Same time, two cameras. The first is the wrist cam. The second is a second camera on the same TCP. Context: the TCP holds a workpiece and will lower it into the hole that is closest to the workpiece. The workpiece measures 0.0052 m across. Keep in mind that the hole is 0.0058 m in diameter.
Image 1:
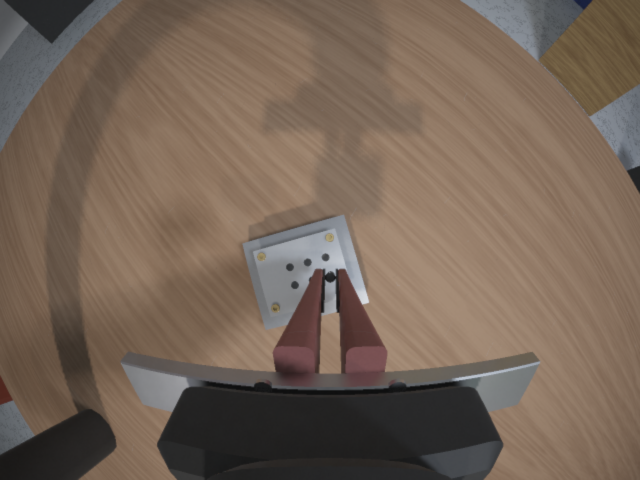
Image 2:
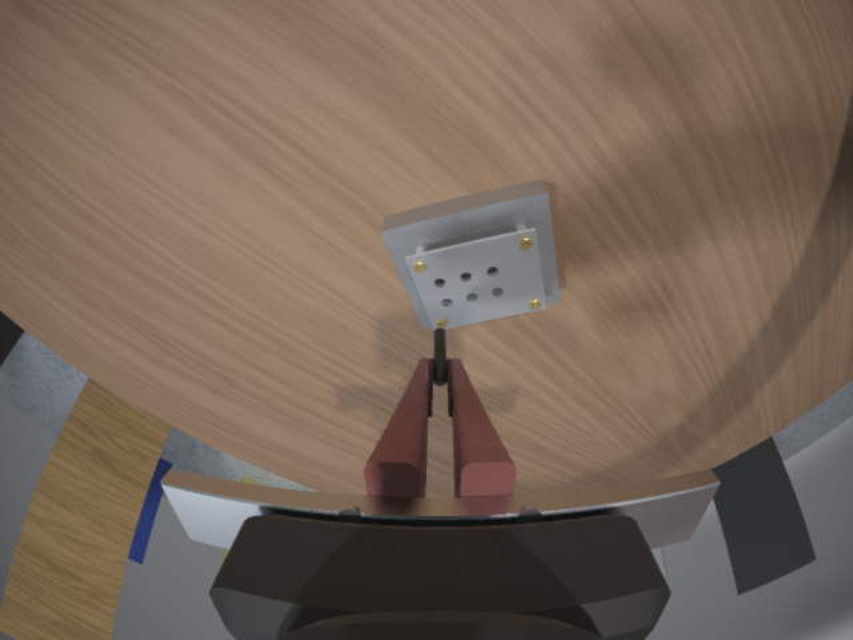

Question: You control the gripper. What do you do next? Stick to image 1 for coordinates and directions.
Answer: It's lined up and straight, so push it straight in.
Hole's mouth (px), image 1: (330, 275)
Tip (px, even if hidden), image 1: (330, 276)
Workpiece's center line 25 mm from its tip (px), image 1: (330, 277)
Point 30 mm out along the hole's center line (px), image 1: (330, 276)
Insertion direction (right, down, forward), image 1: [0.00, 0.10, 1.00]
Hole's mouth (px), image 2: (439, 283)
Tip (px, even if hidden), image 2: (440, 331)
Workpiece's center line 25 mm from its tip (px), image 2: (440, 377)
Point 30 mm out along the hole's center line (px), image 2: (439, 325)
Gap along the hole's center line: 33.2 mm
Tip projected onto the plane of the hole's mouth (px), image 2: (440, 282)
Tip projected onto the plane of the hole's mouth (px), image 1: (330, 275)
